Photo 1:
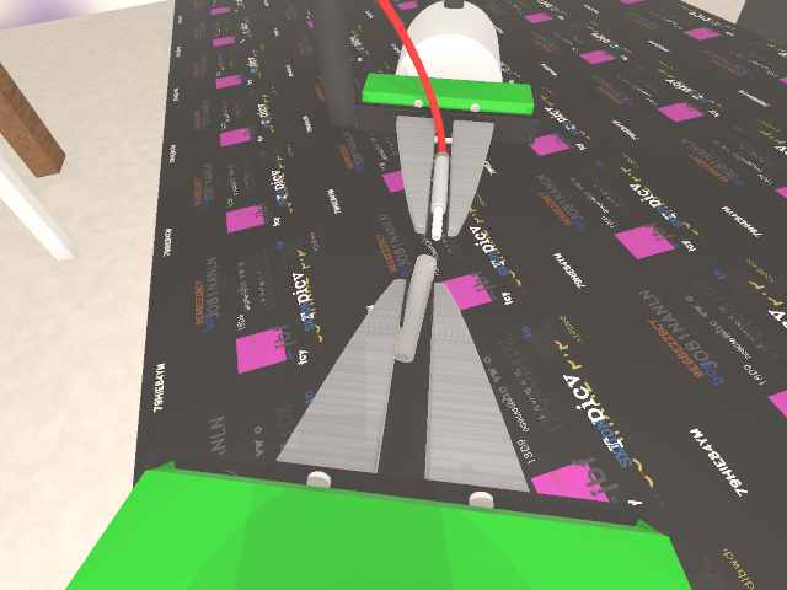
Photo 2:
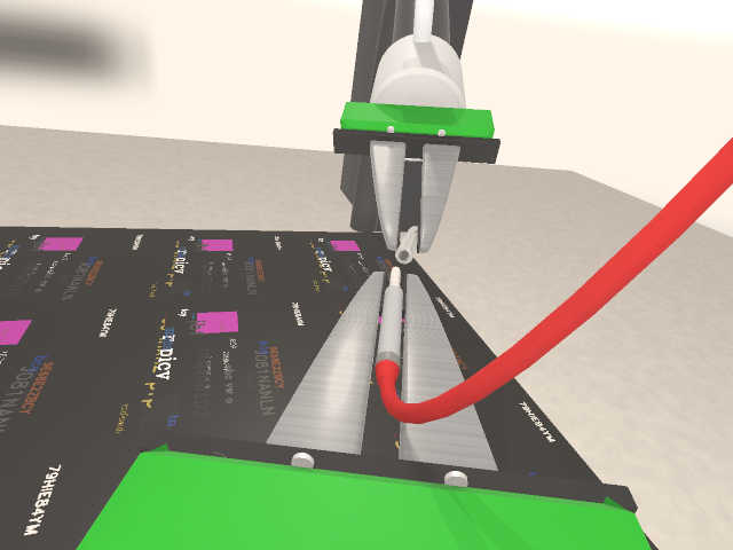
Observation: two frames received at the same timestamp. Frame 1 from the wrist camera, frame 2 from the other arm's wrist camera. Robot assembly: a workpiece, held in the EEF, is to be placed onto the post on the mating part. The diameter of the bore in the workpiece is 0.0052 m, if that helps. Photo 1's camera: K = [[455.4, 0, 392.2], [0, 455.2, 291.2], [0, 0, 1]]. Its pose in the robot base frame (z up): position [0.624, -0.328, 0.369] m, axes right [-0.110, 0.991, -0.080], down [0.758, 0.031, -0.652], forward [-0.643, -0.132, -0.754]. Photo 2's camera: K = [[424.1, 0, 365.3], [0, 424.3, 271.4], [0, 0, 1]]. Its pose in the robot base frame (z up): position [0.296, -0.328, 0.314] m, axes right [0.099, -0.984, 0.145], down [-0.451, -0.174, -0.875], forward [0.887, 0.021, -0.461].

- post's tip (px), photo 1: x=436, y=237
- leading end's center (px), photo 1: x=427, y=260
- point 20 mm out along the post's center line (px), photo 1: x=434, y=268
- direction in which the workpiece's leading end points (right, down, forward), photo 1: [0.24, -0.82, 0.53]
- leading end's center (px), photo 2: x=403, y=255
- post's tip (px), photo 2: x=395, y=270
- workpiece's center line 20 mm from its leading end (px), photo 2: x=409, y=245
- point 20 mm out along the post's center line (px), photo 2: x=397, y=251
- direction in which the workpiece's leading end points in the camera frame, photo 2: [-0.22, 0.32, -0.92]
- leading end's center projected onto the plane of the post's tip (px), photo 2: x=403, y=271
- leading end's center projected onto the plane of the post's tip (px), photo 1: x=429, y=236

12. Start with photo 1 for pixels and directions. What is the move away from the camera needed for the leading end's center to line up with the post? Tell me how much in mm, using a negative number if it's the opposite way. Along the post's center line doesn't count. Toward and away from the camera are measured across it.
0

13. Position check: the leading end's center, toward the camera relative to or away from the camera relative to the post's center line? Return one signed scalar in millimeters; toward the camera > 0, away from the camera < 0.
0

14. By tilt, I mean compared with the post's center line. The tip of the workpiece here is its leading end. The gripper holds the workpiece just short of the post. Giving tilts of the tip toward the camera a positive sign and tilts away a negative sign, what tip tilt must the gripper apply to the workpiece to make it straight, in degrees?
-9°

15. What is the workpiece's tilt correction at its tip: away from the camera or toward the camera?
The tip needs 9° away from the camera.

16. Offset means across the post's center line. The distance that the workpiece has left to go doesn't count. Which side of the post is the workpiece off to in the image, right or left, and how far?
Left, 3 mm

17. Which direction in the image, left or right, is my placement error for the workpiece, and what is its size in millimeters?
Left, 3 mm

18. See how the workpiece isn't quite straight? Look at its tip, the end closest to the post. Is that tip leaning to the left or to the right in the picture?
Right

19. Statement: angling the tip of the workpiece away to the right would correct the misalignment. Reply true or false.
false

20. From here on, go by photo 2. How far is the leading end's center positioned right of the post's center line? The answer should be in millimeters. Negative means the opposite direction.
3

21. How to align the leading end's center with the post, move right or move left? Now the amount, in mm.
3 mm left
